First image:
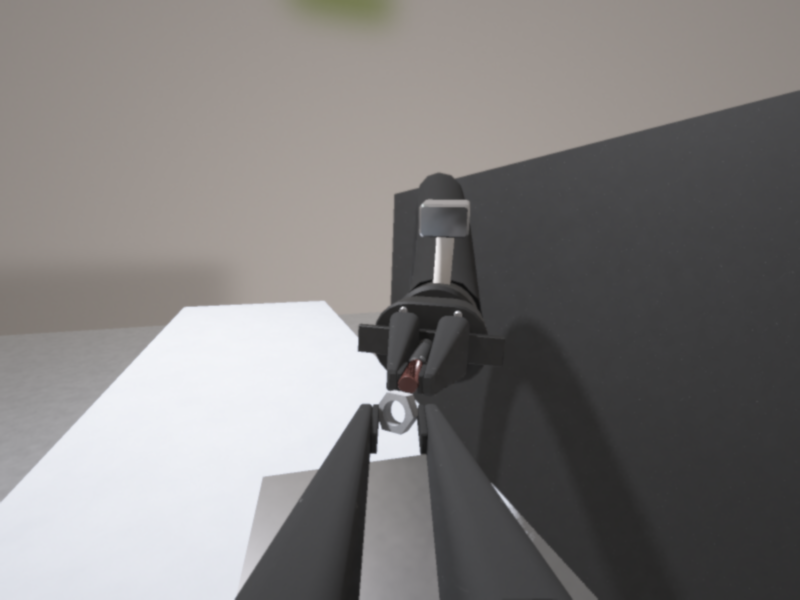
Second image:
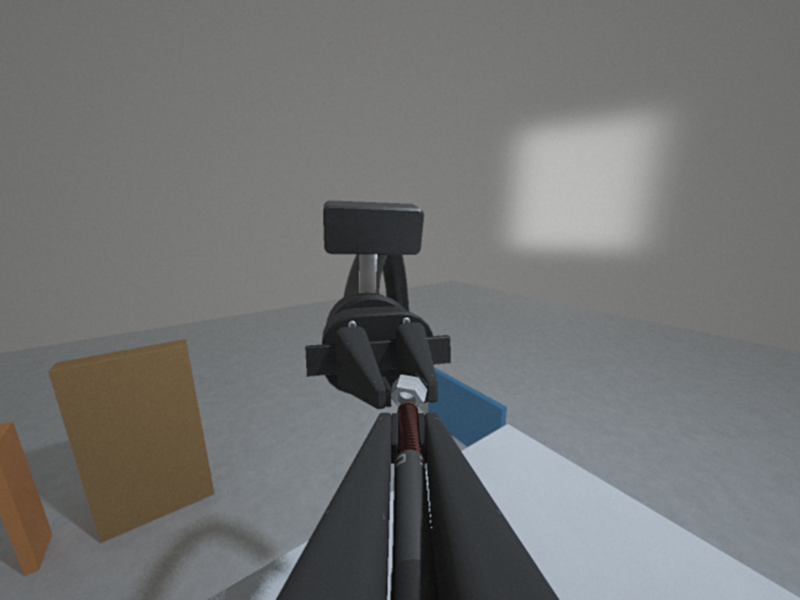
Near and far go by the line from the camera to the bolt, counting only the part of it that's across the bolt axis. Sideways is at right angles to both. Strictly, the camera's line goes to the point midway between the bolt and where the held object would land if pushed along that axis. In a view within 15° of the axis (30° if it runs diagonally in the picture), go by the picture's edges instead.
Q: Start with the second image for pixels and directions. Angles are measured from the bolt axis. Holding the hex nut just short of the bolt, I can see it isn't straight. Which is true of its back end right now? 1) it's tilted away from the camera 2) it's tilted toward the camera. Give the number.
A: 2
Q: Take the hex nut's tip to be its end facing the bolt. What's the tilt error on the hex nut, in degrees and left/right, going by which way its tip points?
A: 15° left
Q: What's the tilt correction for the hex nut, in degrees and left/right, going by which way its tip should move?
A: 15° right
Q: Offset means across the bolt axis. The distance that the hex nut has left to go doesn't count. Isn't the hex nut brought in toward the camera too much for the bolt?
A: No
